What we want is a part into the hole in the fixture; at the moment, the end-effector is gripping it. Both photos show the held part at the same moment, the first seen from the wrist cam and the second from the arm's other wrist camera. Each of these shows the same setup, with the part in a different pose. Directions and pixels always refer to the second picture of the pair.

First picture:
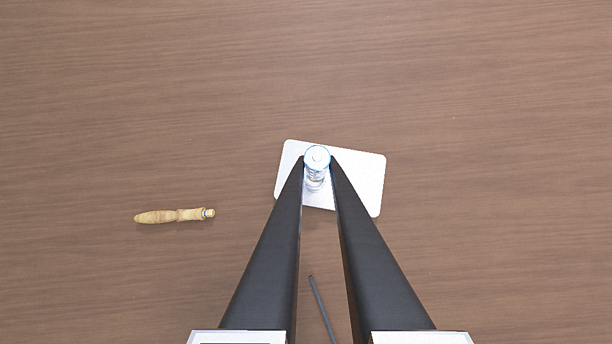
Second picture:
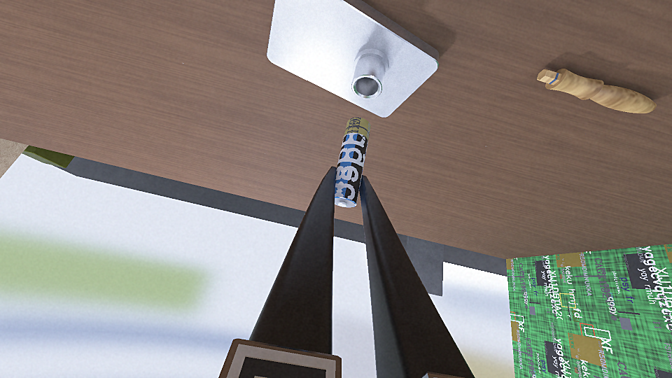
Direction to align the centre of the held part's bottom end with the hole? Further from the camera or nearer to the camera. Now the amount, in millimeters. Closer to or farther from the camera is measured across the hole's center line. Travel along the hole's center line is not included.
0 mm
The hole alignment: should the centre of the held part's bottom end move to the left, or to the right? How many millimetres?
0 mm
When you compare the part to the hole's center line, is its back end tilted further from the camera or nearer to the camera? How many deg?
0 degrees
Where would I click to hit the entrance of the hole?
(366, 88)

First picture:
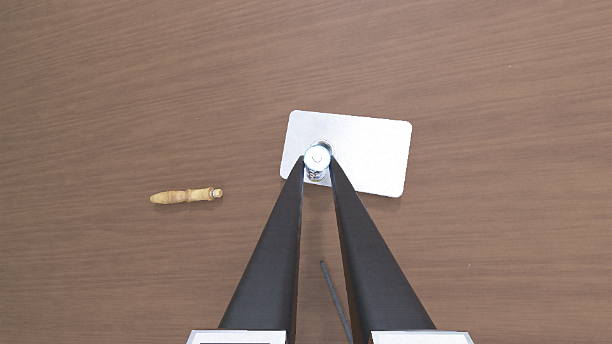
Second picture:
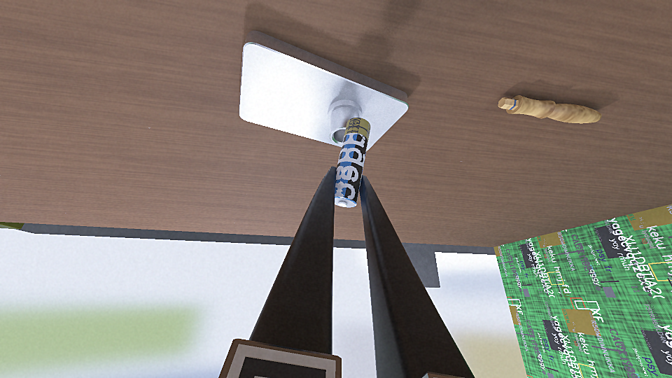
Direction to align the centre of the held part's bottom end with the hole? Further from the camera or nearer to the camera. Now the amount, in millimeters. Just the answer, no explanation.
Further, 14 mm
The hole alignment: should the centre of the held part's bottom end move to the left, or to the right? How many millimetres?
Left, 9 mm
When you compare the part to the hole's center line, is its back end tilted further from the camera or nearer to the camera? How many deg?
Further, 1 degree
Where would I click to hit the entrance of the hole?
(344, 137)

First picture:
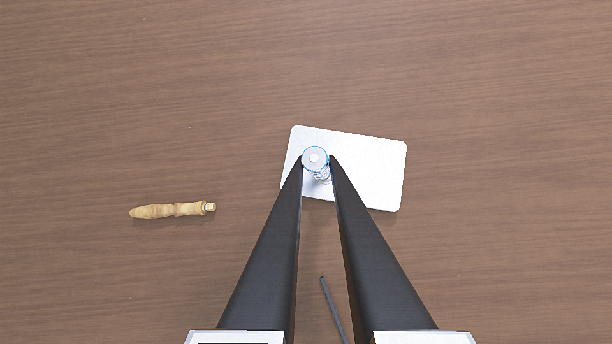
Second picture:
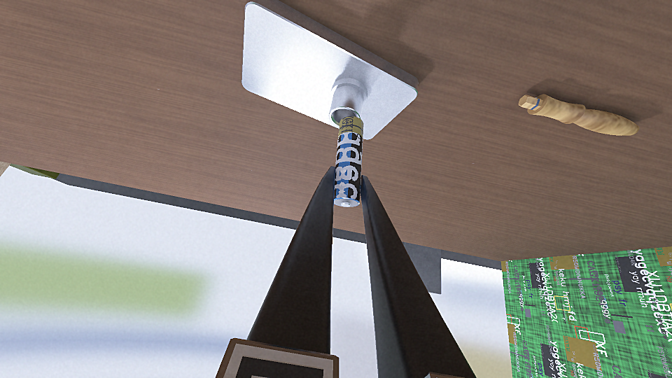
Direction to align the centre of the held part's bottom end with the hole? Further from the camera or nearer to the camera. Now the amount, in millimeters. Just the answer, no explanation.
Further, 4 mm
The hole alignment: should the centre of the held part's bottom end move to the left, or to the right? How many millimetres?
Left, 5 mm
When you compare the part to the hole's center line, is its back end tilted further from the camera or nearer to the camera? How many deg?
0 degrees
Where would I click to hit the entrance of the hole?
(344, 118)

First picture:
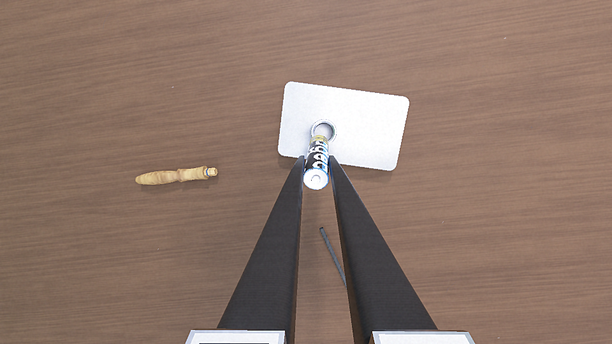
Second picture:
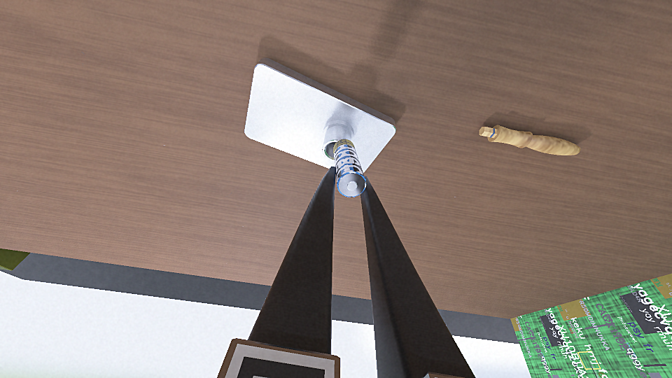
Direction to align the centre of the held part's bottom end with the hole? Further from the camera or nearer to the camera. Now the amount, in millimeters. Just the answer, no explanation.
Further, 8 mm
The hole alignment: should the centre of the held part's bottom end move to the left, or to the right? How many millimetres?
Left, 5 mm
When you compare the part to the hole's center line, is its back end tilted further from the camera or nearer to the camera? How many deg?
Nearer, 20 degrees
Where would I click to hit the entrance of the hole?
(336, 151)
